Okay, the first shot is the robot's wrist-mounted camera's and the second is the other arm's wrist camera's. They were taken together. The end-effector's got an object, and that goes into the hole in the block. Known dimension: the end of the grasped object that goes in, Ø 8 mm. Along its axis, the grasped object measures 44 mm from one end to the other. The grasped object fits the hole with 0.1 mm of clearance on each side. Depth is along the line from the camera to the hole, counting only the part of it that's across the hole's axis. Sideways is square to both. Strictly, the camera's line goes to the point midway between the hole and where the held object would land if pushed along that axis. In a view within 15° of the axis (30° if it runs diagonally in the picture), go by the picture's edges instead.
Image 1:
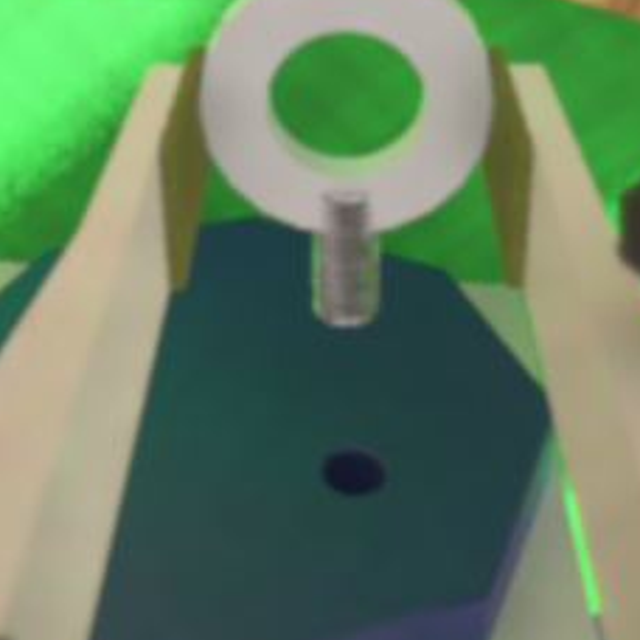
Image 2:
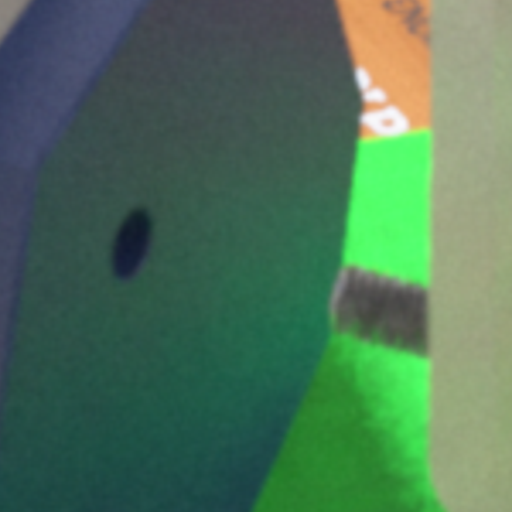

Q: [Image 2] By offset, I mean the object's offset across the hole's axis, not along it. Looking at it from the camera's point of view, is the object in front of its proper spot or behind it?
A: behind

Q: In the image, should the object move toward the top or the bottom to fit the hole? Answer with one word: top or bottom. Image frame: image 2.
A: bottom

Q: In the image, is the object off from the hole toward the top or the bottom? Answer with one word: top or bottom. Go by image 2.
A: top

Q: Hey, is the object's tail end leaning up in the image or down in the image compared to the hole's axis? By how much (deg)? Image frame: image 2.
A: Up, 1 deg
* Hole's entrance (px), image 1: (354, 470)
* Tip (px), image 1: (346, 307)
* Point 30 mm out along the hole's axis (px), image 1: (368, 280)
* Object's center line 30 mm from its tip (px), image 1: (346, 81)
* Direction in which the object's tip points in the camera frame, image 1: [0.00, 0.91, 0.42]
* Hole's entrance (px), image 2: (133, 244)
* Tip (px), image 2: (343, 297)
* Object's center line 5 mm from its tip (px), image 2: (386, 310)
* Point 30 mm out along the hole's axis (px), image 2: (370, 318)
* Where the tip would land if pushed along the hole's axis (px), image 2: (144, 236)
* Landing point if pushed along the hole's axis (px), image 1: (335, 467)
